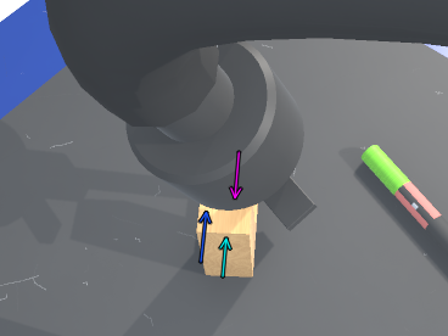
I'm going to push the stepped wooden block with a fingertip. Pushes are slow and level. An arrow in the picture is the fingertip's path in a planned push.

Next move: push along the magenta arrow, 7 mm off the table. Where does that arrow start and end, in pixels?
From (239, 152) to (235, 197)

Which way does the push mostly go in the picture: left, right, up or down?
down

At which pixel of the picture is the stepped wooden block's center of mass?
(229, 227)

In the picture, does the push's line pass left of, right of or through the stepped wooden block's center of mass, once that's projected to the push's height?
Through it

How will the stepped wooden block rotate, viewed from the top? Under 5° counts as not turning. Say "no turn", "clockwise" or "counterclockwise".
no turn
